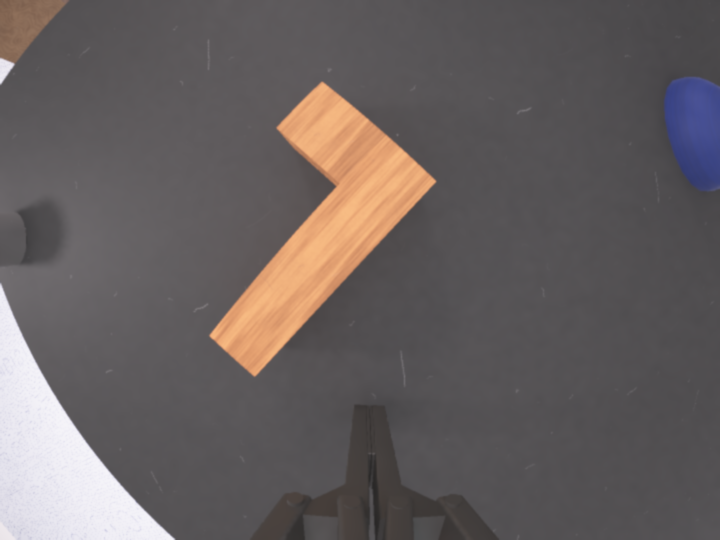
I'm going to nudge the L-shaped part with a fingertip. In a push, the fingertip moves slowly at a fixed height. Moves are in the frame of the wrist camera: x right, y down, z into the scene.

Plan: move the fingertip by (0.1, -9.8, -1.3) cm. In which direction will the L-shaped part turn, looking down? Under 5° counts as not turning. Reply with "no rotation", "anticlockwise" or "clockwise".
anticlockwise

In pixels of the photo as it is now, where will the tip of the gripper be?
(372, 182)

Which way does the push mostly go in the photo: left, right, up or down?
up

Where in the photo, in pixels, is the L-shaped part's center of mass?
(323, 229)
